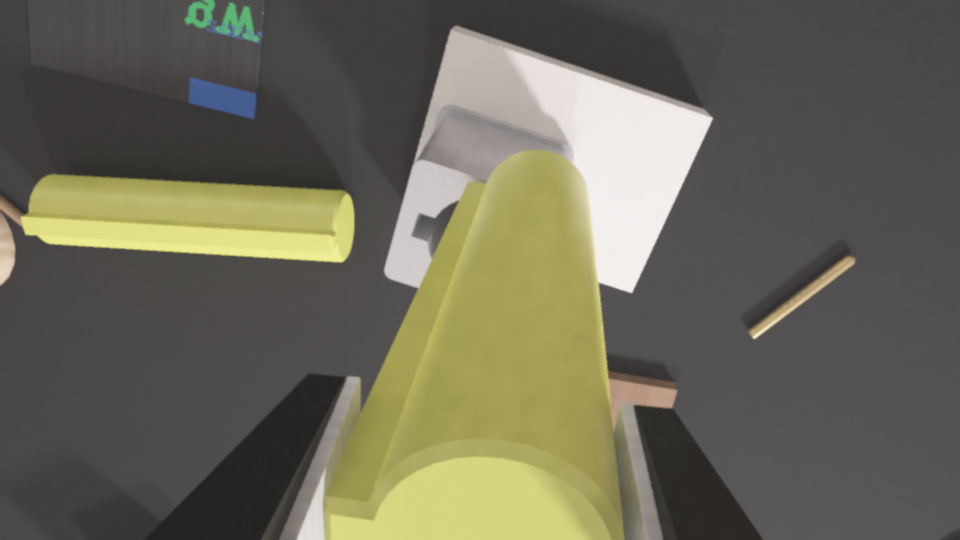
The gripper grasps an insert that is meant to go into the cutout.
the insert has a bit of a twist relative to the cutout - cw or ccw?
ccw
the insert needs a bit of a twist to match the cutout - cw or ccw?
cw
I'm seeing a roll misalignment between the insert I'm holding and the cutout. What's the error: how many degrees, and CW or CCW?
13° CCW
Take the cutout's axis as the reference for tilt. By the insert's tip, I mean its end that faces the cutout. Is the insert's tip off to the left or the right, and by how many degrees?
The right, 2°
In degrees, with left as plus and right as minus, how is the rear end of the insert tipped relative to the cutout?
+2°
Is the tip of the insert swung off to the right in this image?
Yes.
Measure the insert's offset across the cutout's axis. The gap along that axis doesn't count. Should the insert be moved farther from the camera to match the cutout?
Yes
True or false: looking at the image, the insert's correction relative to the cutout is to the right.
False
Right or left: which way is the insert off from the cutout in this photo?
It's off to the right.
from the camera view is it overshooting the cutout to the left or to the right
to the right
